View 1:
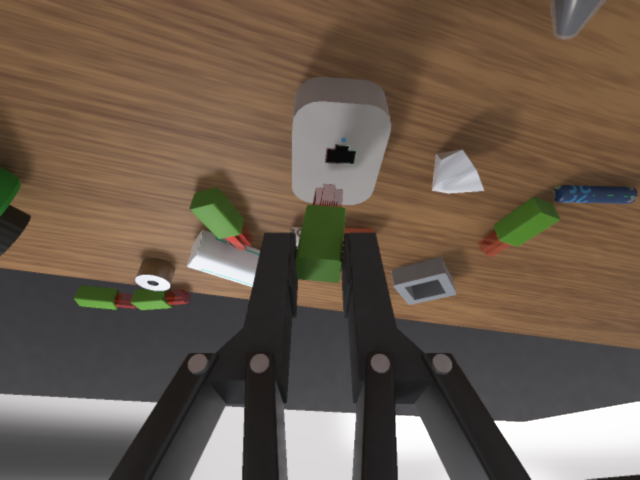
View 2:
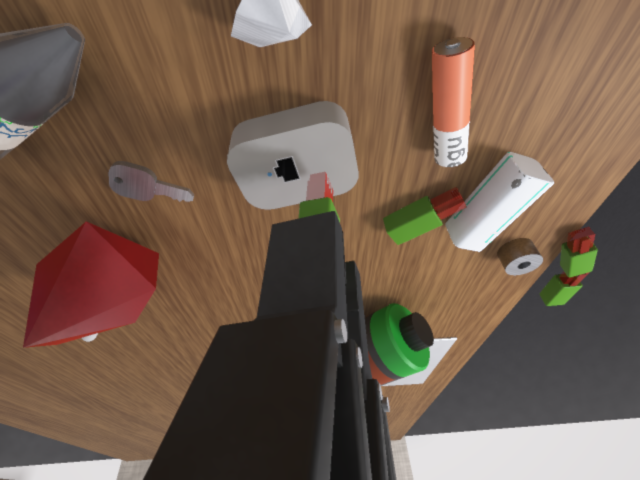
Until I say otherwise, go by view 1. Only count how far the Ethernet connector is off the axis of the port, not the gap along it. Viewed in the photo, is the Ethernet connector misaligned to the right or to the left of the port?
Left
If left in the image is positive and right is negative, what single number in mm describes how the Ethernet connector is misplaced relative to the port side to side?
+5 mm
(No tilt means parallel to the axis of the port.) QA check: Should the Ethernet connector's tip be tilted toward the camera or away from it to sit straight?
The tip should be tilted 9° toward the camera.
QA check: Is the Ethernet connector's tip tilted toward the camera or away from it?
The tip is tilted 9° away from the camera.
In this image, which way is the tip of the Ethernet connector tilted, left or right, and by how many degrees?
Right, 6 degrees
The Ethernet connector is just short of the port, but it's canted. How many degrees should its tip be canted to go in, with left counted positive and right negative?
+6°
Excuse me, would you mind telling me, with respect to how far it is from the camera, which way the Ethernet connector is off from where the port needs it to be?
Too far from the camera
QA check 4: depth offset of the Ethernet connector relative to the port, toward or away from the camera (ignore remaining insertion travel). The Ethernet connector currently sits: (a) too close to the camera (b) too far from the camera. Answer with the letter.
b
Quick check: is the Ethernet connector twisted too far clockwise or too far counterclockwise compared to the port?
counterclockwise
